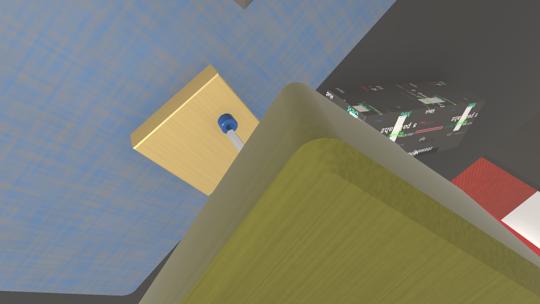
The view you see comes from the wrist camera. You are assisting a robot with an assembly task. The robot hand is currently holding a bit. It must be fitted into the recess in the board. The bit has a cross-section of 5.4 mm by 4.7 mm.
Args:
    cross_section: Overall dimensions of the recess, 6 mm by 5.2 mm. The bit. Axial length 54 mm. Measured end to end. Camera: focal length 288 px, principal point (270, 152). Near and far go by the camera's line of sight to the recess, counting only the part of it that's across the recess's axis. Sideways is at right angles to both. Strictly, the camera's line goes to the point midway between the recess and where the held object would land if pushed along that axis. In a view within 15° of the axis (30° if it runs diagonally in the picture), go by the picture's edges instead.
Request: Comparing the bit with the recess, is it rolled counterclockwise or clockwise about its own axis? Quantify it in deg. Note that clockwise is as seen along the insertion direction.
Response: Hard to tell from this view: somewhere between 14 deg clockwise and 18 deg counterclockwise. A closer look or another angle would help.
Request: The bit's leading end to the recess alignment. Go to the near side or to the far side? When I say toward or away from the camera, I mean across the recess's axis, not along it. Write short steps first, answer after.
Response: Tip at (230, 132), recess at (229, 127)
Gap along the axis ≈ 3.0 mm
Pushed straight in, it lands at (228, 129)
Its miss has a component of 1.6 px to the far side
Scale that way ≈ 1.34 px/mm
Offset = 1.6 / 1.34 = 1.2 mm
Answer: near side
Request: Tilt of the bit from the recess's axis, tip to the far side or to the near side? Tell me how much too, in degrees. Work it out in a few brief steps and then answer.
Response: Tip at (230, 132)
10 mm back along its center line: (237, 142)
If it were straight, that would be at (236, 141)
The difference has a component of 2.0 px to the far side
At about 1.34 px/mm, that's 2.0 / 1.34 = 1.5 mm
Its rear end leans asin(1.5 / 10) = 9° that way, so its tip points to the near side
Answer: 9 deg to the near side
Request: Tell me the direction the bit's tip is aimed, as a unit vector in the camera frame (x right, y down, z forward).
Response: [-0.52, -0.63, 0.58]
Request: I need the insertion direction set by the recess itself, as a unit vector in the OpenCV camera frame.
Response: [-0.44, -0.56, 0.70]
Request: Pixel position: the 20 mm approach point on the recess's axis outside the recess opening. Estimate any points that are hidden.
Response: (242, 145)
